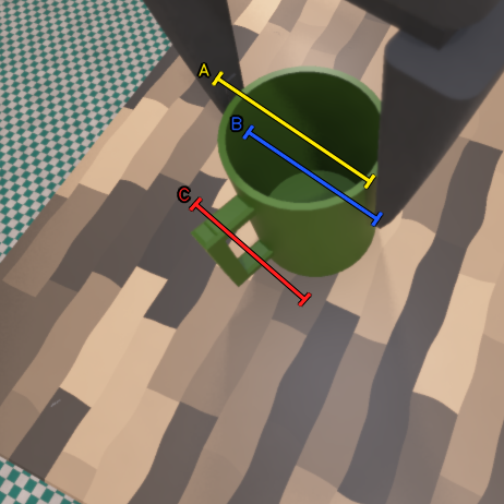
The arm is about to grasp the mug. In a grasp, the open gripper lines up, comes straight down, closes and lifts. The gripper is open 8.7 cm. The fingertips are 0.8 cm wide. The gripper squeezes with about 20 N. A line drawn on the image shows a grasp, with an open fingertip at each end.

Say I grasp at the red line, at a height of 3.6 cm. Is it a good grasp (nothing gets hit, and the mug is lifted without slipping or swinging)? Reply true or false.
true
